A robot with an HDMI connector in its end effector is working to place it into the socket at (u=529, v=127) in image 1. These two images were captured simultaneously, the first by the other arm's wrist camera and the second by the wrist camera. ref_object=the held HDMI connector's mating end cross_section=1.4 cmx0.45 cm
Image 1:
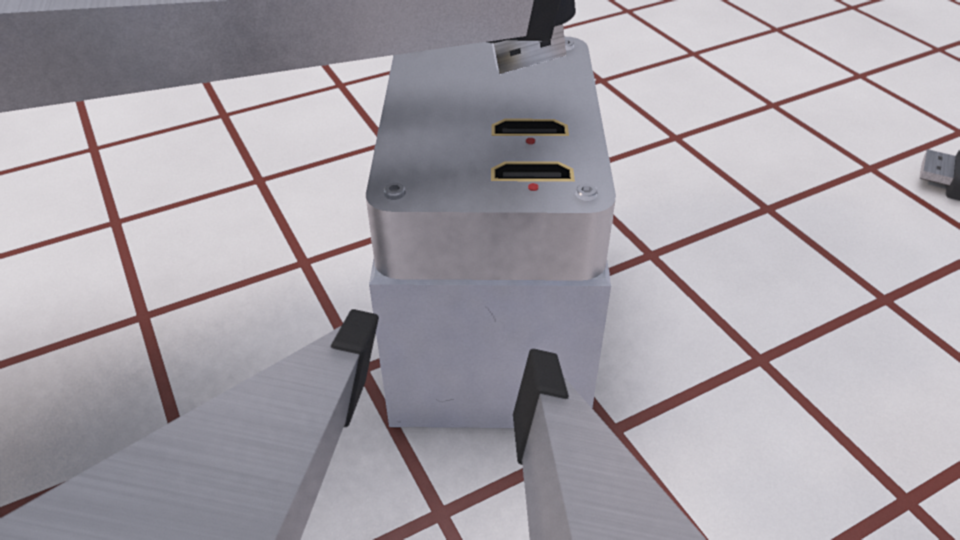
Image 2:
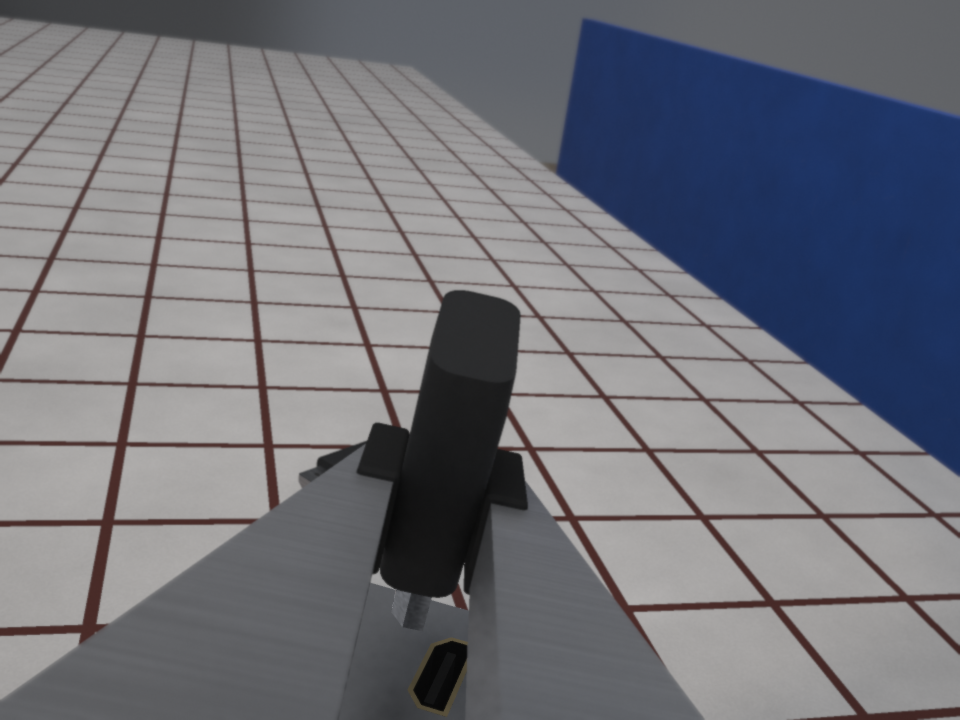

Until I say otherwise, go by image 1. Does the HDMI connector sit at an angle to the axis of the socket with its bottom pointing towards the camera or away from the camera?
Away

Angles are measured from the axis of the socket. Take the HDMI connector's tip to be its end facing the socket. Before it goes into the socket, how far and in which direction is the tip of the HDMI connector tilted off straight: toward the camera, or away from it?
8° away from the camera

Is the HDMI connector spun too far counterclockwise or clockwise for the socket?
Counterclockwise

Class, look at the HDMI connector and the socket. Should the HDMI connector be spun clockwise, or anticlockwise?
clockwise

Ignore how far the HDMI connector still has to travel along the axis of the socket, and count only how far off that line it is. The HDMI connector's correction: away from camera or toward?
Toward the camera.

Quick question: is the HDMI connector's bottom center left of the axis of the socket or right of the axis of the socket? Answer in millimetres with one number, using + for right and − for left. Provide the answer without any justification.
-1

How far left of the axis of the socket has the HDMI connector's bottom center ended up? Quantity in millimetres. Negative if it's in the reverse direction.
1

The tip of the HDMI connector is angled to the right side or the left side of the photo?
It is angled to the right side.

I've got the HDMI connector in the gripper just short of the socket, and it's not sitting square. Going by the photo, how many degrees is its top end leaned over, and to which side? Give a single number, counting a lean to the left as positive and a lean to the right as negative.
9°
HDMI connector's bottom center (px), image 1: (530, 59)
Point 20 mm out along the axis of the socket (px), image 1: (533, 37)
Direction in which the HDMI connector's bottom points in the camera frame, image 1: [0.17, 0.63, 0.76]
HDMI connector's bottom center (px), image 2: (412, 589)
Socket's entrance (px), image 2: (441, 672)
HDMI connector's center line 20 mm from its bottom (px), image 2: (440, 479)
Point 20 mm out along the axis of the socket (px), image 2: (460, 552)
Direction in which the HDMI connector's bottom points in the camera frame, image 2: [-0.21, 0.81, 0.54]
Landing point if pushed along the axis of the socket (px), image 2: (402, 662)
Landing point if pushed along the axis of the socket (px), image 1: (527, 112)
